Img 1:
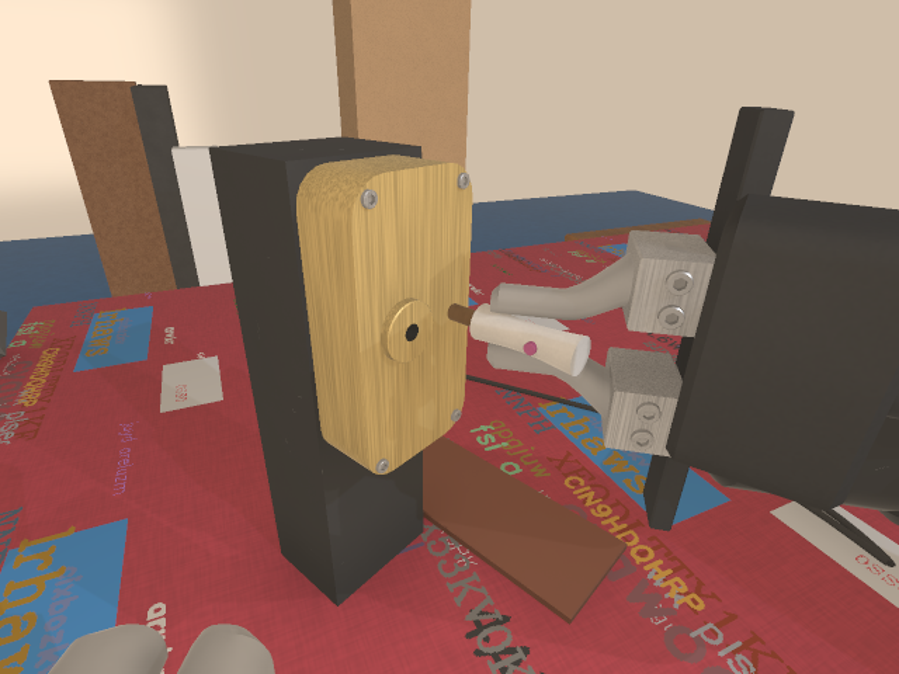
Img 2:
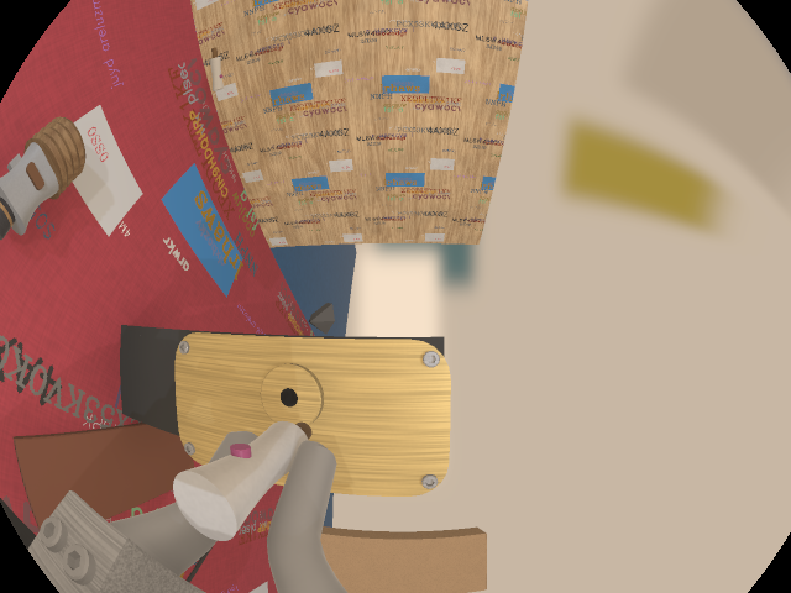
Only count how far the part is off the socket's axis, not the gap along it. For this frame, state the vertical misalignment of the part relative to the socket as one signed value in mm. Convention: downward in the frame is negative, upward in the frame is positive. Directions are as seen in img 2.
-6.2 mm

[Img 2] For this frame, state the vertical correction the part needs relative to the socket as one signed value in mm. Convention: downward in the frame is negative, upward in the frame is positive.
+6.2 mm

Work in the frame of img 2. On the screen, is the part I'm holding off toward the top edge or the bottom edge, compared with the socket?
bottom

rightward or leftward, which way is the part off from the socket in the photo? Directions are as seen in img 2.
rightward
